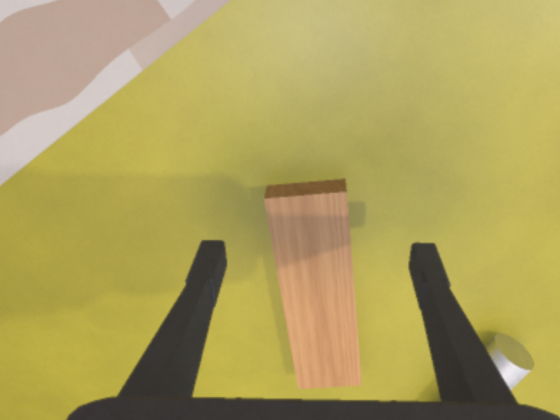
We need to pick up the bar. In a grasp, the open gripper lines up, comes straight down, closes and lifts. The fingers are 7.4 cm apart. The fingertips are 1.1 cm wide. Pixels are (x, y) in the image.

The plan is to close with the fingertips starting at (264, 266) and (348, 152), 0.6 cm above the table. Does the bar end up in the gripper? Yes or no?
No
